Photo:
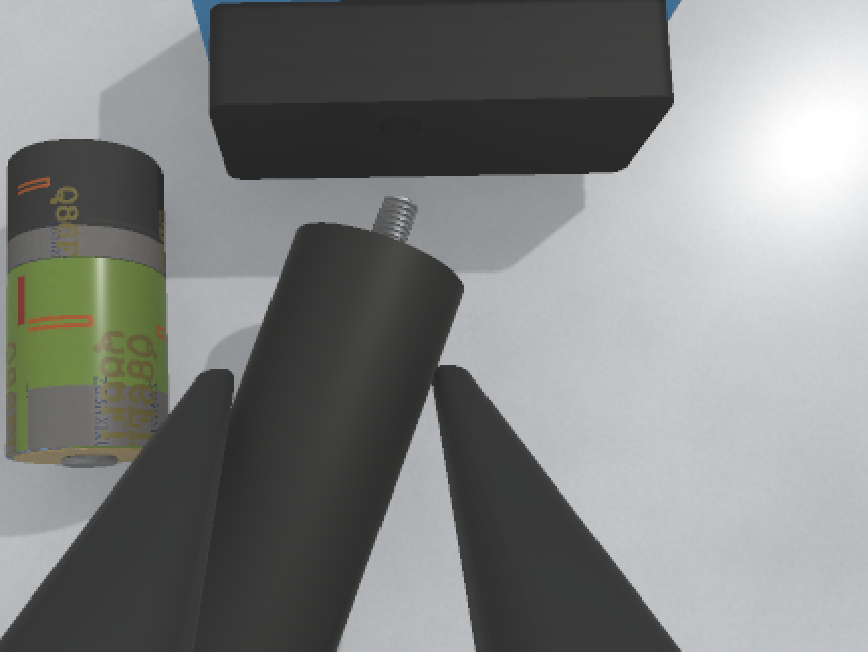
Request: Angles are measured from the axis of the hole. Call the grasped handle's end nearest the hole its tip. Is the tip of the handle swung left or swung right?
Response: It's swung right.
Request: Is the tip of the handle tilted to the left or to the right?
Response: The tip is tilted to the right.
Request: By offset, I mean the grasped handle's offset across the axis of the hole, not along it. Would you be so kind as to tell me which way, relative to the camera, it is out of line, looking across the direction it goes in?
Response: Away from the camera
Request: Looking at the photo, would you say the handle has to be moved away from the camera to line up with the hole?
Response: No
